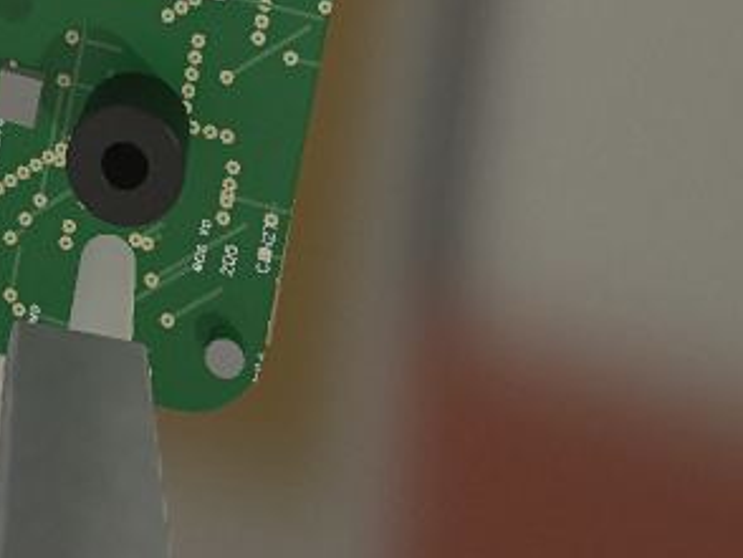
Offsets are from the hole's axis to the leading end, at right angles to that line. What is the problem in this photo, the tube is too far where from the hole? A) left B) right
B
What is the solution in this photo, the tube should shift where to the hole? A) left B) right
A
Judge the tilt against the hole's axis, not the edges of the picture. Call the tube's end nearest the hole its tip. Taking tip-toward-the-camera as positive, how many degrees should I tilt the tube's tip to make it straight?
6 degrees
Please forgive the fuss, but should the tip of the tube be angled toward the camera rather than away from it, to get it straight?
Yes
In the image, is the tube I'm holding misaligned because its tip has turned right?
No
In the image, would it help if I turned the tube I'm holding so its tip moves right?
Yes
